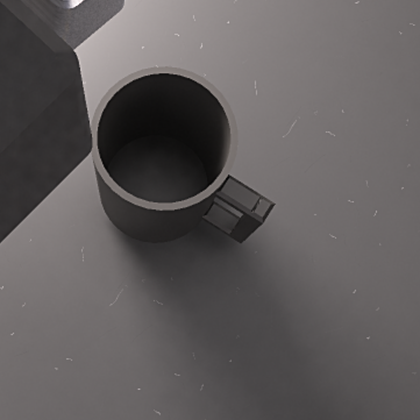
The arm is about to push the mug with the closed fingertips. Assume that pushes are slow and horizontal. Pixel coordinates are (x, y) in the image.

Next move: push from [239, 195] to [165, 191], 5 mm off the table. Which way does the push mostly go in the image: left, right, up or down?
left

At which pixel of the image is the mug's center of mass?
[168, 174]

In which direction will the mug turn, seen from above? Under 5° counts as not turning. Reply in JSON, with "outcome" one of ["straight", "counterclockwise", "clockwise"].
{"outcome": "straight"}
